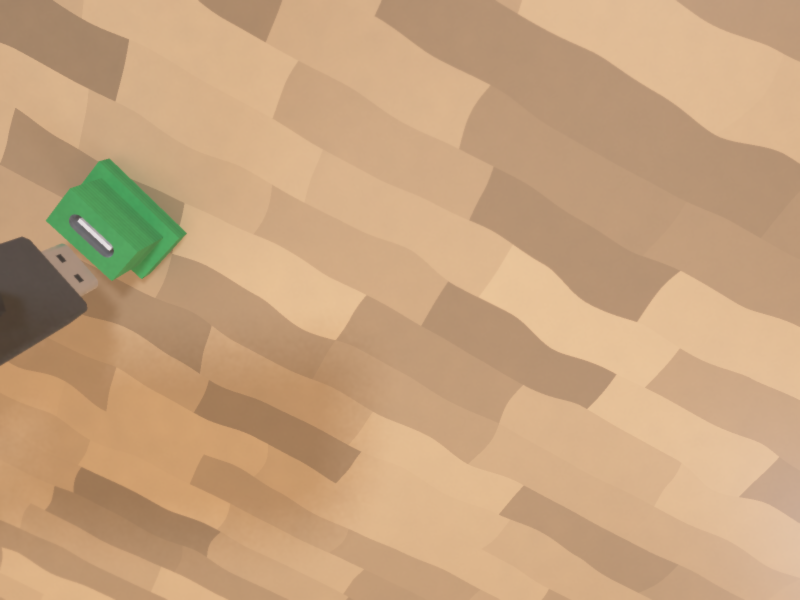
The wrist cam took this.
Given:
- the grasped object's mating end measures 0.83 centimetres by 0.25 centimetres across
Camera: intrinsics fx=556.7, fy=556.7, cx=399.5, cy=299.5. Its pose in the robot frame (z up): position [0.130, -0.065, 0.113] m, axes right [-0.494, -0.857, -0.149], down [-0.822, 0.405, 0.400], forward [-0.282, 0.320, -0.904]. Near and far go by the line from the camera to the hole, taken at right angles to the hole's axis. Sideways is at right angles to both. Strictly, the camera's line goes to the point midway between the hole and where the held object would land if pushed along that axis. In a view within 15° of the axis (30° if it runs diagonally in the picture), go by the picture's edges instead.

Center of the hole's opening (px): (91, 236)
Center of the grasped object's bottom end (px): (78, 266)
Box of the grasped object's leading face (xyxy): [57, 243, 99, 288]
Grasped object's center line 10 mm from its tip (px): (33, 287)
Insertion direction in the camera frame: [0.15, -0.40, 0.90]
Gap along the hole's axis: 7 mm
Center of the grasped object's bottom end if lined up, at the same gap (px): (63, 248)
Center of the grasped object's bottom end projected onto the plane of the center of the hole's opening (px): (104, 252)
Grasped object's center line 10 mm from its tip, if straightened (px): (29, 291)
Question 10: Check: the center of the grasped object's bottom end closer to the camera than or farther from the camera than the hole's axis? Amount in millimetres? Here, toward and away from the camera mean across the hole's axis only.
0 mm
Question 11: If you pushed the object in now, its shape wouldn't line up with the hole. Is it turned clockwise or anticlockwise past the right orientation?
It's turned clockwise past it.
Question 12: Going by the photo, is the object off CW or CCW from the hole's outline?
It's off 8° CW.
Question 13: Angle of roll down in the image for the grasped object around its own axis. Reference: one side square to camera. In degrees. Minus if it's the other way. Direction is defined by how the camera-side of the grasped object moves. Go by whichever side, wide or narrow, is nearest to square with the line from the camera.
-10
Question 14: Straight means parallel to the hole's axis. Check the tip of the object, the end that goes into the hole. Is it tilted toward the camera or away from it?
Away from it
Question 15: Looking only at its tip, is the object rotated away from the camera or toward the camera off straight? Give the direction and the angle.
Away from the camera, 5°
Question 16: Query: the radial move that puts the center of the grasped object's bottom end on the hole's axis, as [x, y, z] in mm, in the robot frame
[3.2, 0.1, 0.0]
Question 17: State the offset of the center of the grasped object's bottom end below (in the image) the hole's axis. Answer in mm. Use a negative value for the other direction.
+3
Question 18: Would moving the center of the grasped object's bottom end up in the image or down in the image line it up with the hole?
Up
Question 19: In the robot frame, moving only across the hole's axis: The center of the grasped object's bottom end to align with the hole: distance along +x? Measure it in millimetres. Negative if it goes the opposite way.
+3
